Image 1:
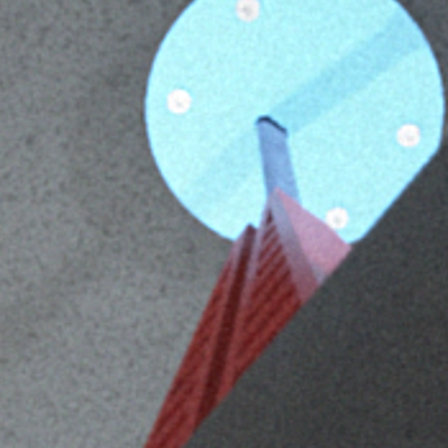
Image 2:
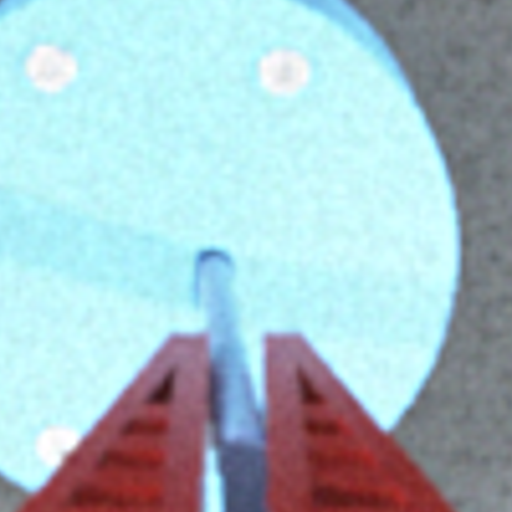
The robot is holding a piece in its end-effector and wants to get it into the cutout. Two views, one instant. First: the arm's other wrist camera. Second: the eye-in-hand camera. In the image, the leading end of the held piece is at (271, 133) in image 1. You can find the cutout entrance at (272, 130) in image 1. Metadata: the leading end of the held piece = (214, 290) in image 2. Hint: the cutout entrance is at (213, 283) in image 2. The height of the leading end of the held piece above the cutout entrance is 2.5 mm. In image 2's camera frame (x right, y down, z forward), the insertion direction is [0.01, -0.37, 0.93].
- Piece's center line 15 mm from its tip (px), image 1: (276, 159)
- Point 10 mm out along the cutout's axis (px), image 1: (271, 142)
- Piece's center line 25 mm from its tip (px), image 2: (221, 336)
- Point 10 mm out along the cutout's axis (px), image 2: (212, 310)
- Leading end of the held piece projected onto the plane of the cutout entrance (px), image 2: (214, 283)
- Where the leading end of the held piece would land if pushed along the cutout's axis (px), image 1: (271, 130)
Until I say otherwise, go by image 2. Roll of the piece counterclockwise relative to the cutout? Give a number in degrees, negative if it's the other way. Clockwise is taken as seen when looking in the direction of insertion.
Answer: 1
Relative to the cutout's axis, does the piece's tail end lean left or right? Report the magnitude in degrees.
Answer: 2° right
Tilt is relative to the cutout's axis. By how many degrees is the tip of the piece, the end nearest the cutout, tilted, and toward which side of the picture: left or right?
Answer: 2° to the left
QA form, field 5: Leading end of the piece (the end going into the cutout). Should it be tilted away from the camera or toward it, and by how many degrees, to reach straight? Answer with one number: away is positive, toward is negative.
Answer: -8°
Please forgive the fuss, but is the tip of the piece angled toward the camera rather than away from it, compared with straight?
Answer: No
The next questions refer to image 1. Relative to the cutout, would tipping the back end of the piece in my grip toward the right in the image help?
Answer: No
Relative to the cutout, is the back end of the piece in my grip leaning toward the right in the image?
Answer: Yes
